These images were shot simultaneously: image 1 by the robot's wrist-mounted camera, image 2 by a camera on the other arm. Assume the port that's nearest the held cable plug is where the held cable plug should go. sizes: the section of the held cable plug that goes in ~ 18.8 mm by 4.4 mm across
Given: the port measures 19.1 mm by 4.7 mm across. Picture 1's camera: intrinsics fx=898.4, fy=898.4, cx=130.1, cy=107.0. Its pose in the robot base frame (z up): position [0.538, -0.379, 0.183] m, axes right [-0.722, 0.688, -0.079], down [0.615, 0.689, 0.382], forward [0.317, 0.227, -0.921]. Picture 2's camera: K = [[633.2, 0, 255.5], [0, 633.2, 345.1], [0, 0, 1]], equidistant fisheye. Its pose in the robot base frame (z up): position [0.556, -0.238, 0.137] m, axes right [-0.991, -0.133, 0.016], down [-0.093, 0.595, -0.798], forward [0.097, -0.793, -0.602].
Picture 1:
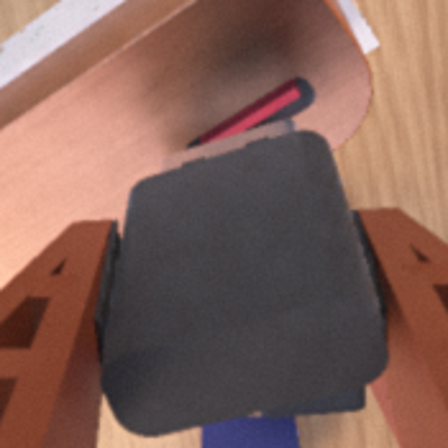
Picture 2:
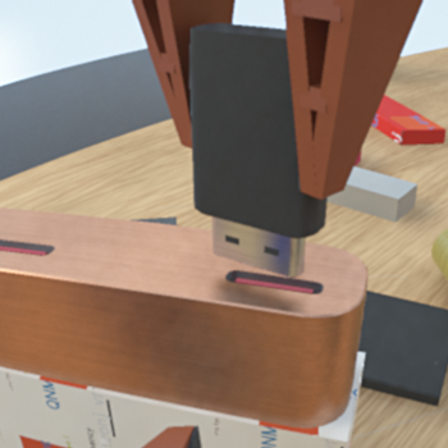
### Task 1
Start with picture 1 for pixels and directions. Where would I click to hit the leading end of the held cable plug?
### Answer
[229, 152]

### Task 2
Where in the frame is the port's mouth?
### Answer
[249, 124]

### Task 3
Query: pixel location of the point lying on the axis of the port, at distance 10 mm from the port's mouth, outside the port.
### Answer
[252, 157]

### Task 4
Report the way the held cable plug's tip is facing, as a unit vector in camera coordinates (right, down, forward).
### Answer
[0.08, -0.38, 0.92]

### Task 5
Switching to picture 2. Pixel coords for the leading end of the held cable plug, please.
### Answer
[257, 261]

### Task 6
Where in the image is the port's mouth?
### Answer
[274, 281]

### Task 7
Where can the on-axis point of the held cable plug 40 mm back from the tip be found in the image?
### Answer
[261, 48]

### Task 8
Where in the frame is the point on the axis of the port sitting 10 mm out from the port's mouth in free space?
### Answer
[275, 235]

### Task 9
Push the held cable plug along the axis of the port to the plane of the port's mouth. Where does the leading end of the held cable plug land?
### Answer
[256, 279]

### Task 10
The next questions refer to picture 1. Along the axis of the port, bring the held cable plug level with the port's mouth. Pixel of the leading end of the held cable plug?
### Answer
[229, 139]

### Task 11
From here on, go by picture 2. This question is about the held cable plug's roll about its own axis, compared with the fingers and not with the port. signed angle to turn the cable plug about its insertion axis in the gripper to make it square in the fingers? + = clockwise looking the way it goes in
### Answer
+16.1°

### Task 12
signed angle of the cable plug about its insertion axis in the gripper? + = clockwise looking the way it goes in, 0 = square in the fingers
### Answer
-16.1°

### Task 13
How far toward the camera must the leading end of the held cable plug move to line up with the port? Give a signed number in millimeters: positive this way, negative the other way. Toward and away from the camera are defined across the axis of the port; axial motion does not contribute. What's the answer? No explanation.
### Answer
+1

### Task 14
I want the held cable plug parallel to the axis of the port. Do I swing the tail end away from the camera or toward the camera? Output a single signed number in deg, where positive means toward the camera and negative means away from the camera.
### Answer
0.0

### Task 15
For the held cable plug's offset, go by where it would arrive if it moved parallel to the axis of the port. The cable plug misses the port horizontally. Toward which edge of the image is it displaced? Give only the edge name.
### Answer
left

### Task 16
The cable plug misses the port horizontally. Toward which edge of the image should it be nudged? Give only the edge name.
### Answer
right

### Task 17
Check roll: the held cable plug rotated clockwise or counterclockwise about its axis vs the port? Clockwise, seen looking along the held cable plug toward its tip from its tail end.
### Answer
Clockwise

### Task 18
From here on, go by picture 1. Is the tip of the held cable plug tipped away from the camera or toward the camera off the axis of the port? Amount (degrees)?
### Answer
0.0 degrees
